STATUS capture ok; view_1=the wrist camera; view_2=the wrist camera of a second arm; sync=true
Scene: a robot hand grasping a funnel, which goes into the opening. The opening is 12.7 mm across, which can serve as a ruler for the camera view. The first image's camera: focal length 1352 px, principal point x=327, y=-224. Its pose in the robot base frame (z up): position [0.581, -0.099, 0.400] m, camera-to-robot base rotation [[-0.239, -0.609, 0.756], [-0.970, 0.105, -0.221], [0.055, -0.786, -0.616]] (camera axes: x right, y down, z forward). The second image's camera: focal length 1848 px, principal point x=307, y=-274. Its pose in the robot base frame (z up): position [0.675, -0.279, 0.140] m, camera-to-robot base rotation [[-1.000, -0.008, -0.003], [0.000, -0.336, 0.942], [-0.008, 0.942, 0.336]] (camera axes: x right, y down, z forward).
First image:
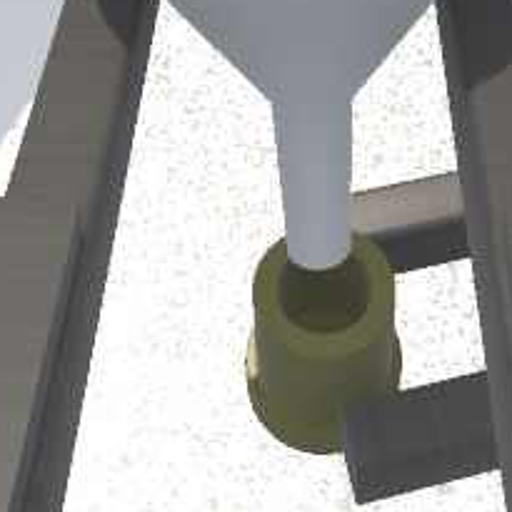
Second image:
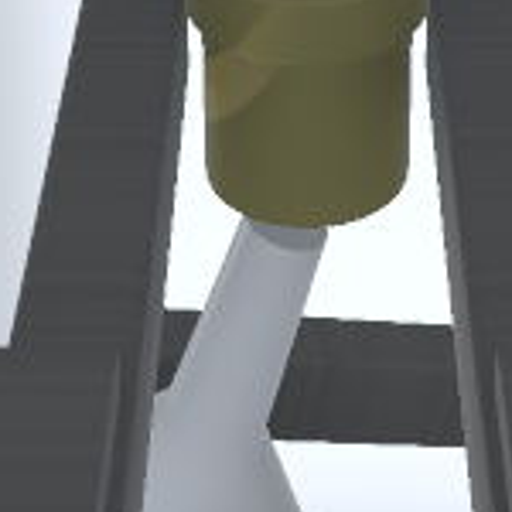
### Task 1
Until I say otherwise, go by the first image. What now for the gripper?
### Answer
Tilt the funnel's tail end 2° to the right and 18° toward the viewer, pivoting on its leading end. Move the funnel 1.8 mm toward the viewer. Then slide it straight in.
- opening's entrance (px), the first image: x=324, y=288
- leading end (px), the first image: x=318, y=247
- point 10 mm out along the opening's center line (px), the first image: x=324, y=246
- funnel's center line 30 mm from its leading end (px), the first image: x=309, y=50
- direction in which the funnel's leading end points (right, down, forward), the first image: [0.04, 0.93, 0.37]
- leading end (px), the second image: x=286, y=222
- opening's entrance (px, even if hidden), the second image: x=307, y=163
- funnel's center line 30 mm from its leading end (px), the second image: x=197, y=462
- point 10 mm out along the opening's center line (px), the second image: x=307, y=251
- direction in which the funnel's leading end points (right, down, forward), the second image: [0.30, -0.89, -0.34]
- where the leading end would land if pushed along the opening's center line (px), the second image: x=286, y=162
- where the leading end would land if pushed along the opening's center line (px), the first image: x=318, y=275
